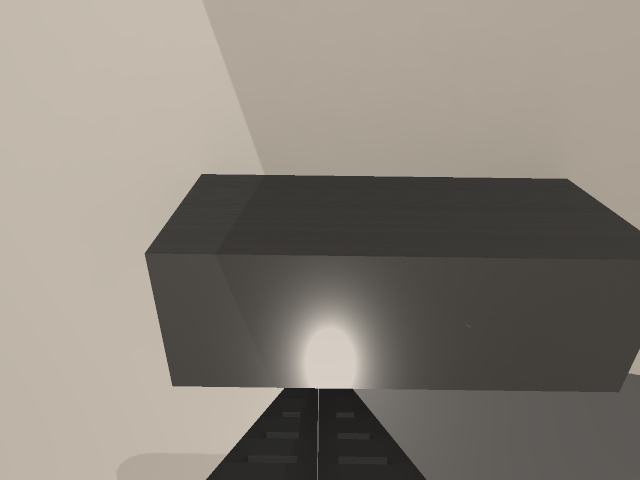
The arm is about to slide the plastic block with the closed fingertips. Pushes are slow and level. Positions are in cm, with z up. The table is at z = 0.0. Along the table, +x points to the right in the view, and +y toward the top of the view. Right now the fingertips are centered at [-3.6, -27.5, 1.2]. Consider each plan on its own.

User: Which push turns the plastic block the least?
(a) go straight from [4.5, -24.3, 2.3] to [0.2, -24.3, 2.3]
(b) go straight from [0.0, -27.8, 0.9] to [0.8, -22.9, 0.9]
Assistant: (a)
